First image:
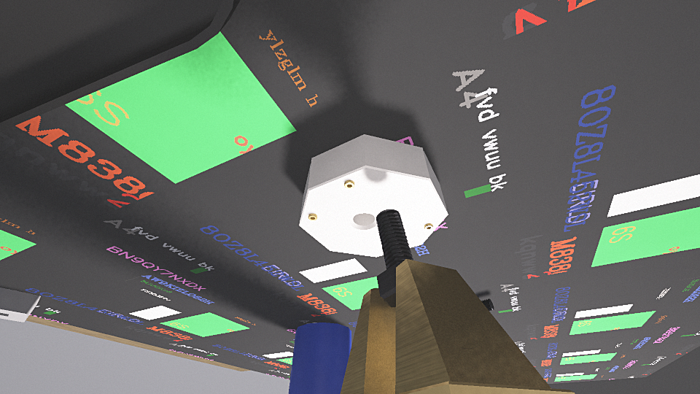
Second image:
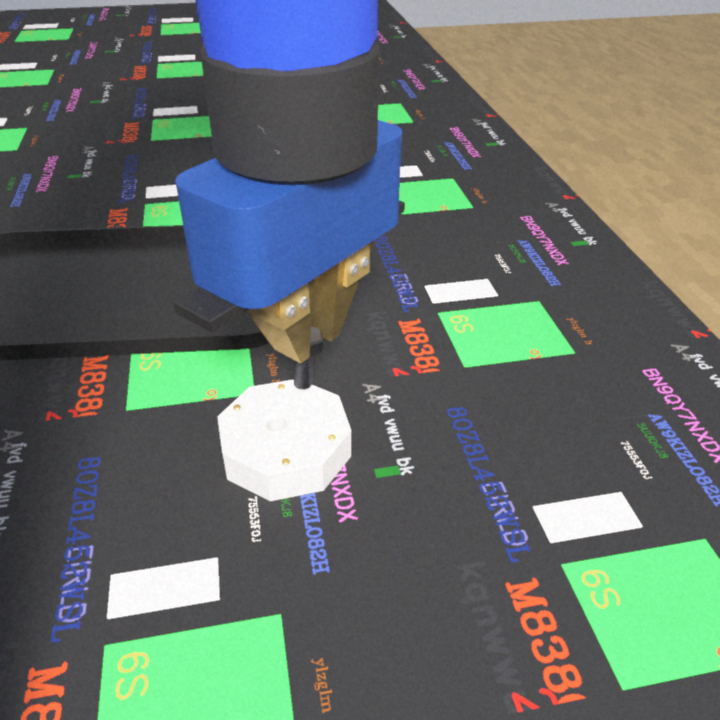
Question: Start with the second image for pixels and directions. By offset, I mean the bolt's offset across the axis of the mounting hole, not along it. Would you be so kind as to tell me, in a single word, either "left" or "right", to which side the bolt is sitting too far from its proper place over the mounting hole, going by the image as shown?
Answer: right
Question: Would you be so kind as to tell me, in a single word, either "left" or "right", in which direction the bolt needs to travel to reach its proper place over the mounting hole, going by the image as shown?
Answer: left
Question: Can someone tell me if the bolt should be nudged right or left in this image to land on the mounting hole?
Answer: It should be nudged left.
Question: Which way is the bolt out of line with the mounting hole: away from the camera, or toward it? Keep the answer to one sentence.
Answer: It is out of line away from the camera.
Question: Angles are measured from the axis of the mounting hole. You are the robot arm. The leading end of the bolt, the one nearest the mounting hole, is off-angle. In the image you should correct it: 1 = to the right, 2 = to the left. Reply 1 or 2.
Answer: 1
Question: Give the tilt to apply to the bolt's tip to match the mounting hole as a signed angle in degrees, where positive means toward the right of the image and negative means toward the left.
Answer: +6°
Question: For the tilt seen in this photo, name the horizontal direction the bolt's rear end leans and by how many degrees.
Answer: Right, 6°
